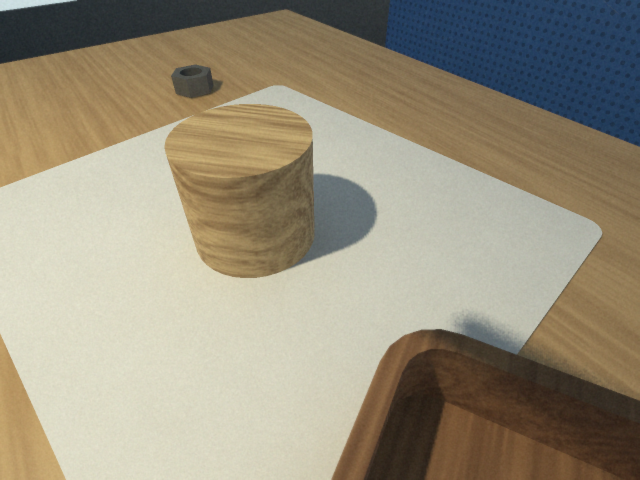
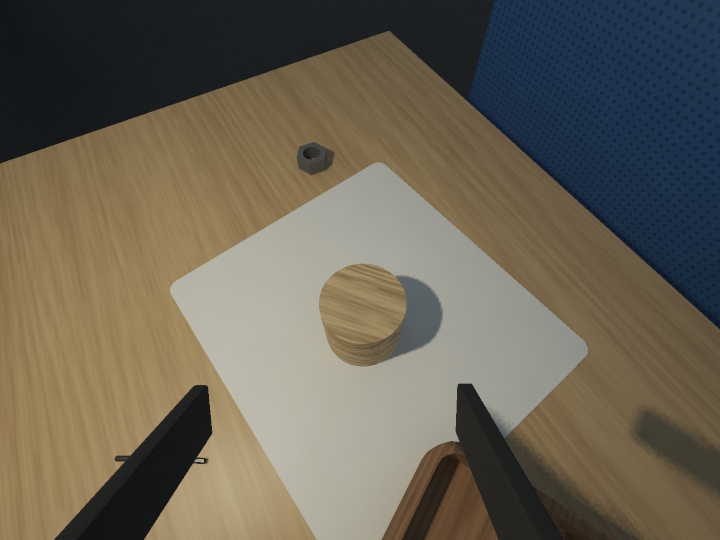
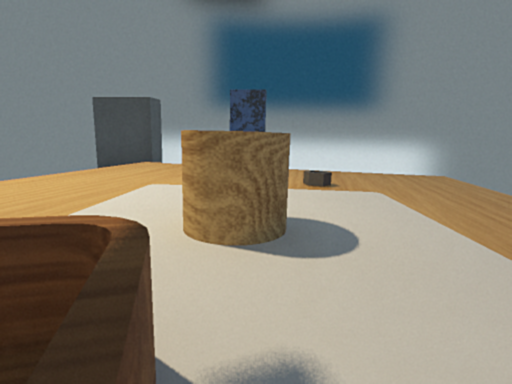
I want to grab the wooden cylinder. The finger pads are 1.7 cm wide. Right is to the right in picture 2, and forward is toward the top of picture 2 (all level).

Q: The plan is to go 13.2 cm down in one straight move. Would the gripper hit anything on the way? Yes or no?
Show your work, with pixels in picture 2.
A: Path of the gripper's tip: (333, 407) to (349, 444)
Height above the table: 20.6 cm to 7.4 cm
Nothing is in the way.
Answer: No
